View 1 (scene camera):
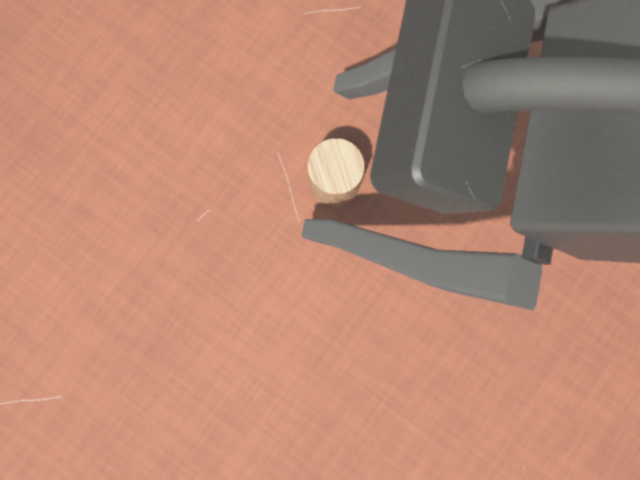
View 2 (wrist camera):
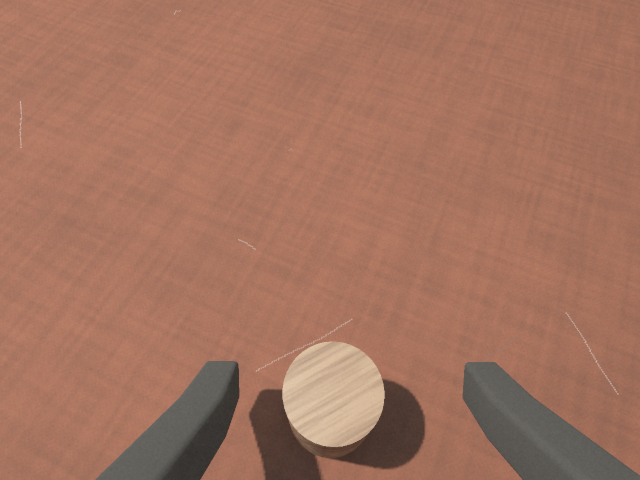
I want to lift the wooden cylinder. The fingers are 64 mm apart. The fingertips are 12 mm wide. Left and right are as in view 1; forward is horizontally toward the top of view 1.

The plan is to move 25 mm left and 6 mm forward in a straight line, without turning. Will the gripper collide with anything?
No.
